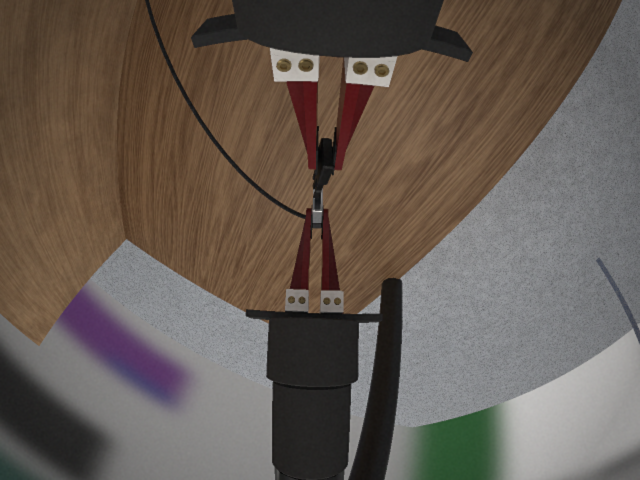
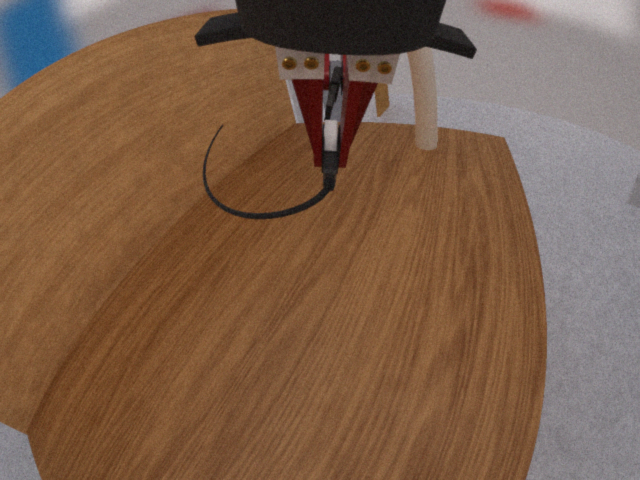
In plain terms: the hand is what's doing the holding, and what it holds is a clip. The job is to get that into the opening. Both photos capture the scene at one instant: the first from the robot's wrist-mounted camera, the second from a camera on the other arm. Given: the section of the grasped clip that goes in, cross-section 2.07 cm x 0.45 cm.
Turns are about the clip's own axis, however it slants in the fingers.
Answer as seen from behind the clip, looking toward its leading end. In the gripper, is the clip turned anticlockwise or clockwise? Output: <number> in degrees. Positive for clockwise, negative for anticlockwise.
-4.4
